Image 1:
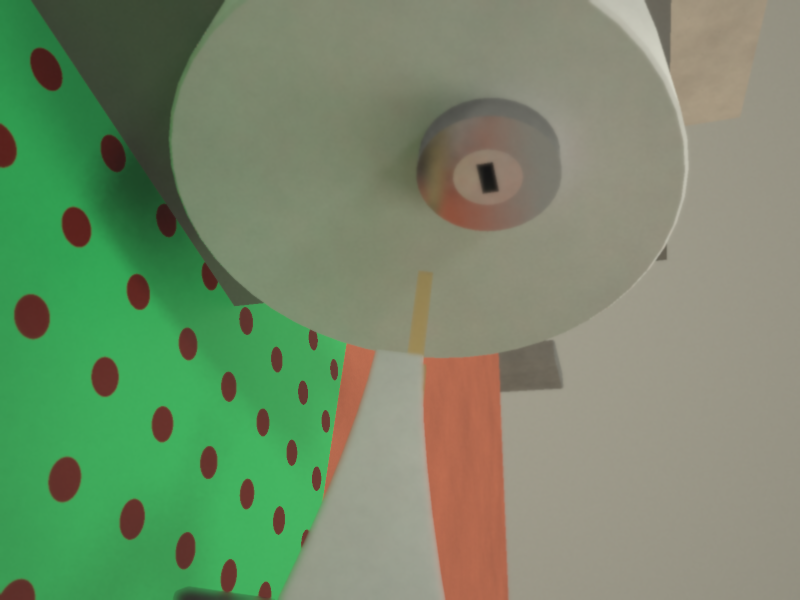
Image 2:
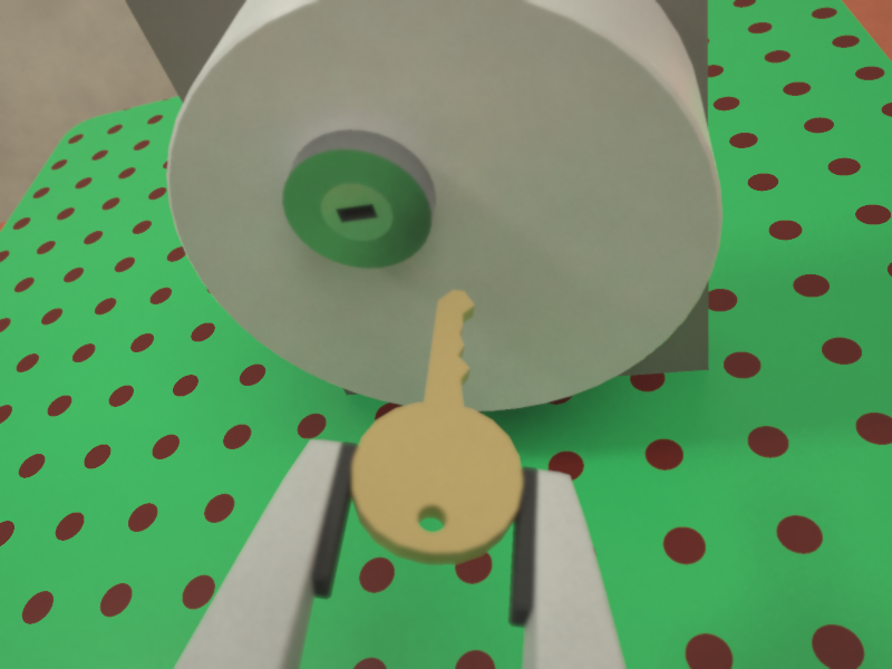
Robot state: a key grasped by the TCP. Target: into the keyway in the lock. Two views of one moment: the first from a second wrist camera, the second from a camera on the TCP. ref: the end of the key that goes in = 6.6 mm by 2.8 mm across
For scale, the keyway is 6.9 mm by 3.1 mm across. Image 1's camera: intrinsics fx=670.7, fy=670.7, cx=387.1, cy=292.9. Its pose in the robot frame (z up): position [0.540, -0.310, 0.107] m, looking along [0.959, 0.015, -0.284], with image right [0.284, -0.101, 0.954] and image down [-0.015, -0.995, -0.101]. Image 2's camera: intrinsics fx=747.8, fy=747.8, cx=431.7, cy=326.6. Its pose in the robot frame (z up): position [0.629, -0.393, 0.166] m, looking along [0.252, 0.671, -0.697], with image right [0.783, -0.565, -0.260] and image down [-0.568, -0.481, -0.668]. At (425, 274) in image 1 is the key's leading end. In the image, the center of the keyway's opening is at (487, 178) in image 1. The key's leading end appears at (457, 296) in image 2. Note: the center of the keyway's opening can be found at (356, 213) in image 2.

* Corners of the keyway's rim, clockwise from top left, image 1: (475, 164), (493, 161), (499, 191), (482, 193)
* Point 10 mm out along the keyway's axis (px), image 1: (486, 214)
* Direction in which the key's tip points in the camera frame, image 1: [0.13, -0.75, 0.65]
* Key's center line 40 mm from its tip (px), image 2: (433, 502)
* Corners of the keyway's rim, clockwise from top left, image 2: (335, 208), (372, 203), (378, 217), (341, 222)
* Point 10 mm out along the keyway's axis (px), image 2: (345, 252)
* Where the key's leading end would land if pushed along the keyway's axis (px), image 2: (462, 265)
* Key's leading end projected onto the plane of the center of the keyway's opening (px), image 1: (428, 247)
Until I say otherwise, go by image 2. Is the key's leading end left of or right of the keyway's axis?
Right
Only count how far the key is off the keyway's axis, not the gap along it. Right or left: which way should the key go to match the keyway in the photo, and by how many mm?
Left, 20.1 mm
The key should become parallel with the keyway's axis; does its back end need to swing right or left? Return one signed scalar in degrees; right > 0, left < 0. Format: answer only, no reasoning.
-0.8
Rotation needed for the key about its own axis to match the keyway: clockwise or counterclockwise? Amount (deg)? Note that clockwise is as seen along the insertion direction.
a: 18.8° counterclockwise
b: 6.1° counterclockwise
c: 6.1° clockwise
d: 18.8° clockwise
a
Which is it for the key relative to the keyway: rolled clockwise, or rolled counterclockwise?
Clockwise
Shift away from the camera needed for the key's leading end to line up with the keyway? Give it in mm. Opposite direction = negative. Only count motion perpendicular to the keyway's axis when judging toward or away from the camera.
-6.9
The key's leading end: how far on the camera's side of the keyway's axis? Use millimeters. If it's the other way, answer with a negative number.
-6.9
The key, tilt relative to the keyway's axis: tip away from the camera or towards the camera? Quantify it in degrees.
Towards, 0.3°
